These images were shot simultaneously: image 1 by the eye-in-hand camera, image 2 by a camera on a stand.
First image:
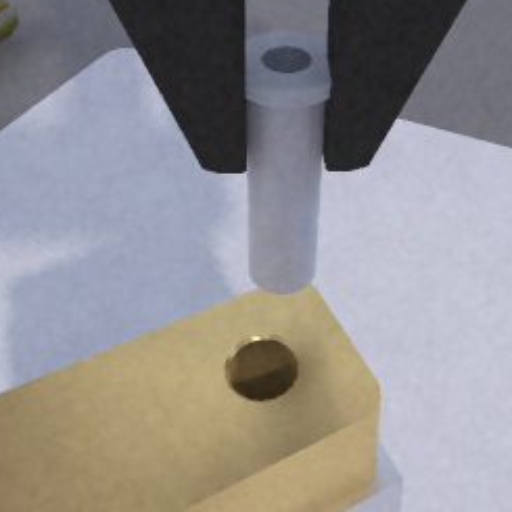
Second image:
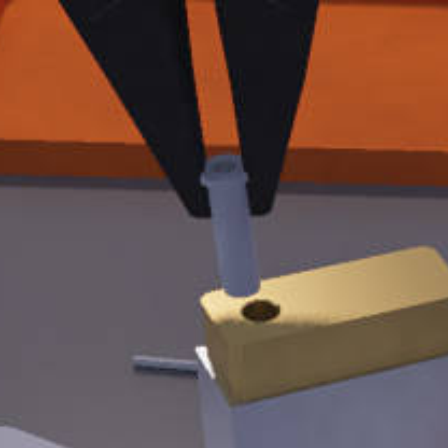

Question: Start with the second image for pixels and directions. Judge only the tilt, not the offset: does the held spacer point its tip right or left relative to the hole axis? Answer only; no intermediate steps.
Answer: right
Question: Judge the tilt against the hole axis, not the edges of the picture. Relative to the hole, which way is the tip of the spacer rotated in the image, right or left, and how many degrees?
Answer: Right, 3 degrees
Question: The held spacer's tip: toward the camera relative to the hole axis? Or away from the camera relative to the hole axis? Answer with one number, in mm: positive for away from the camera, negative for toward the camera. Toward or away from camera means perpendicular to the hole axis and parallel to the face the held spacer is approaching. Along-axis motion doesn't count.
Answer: -5.8
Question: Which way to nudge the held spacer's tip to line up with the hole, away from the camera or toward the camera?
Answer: away
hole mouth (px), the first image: (263, 366)
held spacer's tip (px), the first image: (282, 267)
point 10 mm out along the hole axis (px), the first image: (257, 310)
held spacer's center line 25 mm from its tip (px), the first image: (286, 92)
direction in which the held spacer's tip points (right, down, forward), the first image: [-0.05, 0.84, 0.54]
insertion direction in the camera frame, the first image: [0.01, 0.84, 0.54]
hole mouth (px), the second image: (260, 310)
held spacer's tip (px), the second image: (242, 288)
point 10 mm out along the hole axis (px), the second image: (257, 271)
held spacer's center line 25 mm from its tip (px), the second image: (226, 184)
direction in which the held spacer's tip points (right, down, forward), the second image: [0.03, 0.74, 0.67]
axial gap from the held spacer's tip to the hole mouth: 9.6 mm
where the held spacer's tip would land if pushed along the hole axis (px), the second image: (245, 326)
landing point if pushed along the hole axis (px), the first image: (285, 321)
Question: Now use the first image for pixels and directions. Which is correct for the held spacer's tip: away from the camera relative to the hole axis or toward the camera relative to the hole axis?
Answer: away
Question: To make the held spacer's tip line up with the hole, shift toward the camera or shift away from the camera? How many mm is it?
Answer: toward, 6.1 mm
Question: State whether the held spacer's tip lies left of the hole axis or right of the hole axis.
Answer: right
